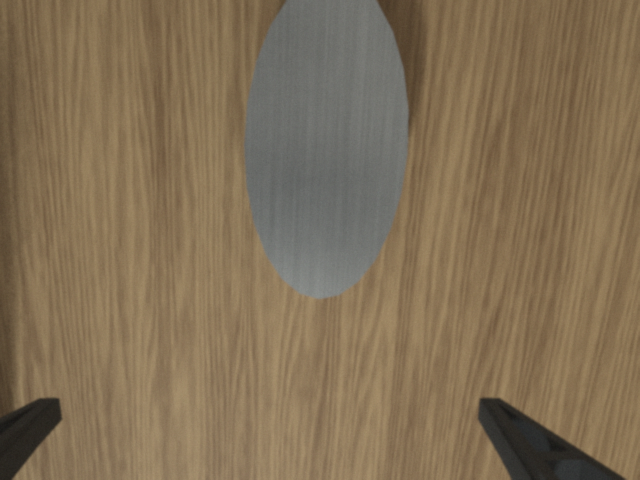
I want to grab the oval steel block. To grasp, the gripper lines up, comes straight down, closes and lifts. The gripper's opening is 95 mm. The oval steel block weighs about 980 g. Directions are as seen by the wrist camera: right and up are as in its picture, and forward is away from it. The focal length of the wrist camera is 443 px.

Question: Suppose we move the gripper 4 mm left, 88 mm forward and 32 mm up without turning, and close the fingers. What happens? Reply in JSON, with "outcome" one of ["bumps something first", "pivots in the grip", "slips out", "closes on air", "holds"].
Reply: {"outcome": "slips out"}
